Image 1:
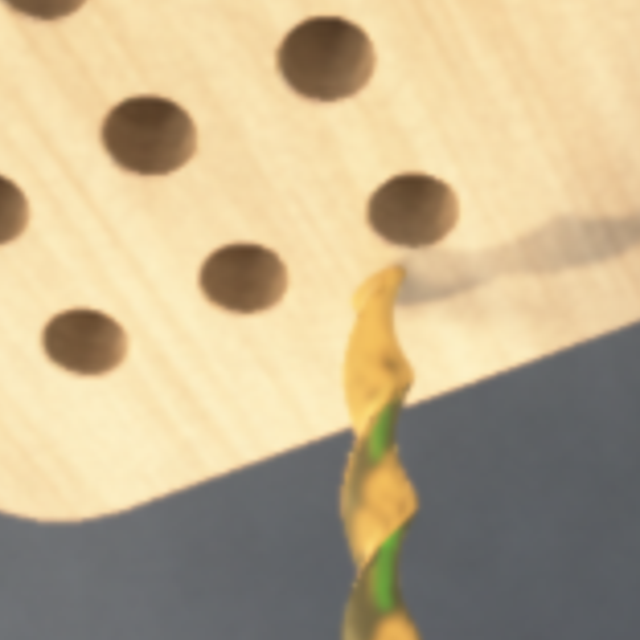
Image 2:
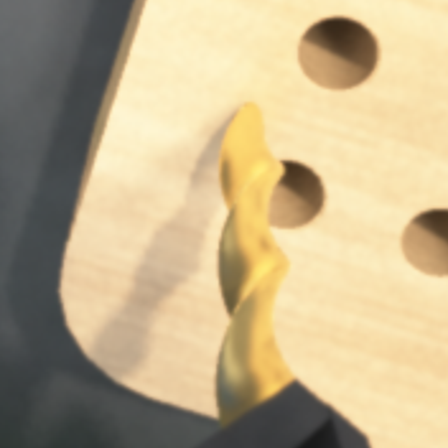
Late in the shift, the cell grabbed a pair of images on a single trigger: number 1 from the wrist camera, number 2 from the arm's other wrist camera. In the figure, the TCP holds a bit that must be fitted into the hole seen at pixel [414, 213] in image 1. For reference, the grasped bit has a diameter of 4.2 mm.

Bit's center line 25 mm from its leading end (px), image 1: [381, 585]
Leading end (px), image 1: [378, 287]
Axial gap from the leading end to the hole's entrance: 0 mm
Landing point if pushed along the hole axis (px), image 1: [378, 285]
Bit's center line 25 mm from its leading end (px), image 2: [257, 366]
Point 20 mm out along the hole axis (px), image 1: [419, 452]
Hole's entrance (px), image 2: [285, 196]
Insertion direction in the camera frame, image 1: [0.00, -0.81, 0.58]
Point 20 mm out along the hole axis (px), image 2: [294, 383]
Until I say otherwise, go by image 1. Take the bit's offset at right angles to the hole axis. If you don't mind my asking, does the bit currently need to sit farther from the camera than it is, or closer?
closer
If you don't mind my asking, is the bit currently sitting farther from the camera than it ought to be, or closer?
farther
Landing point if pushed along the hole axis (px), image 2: [250, 128]
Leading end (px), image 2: [250, 129]
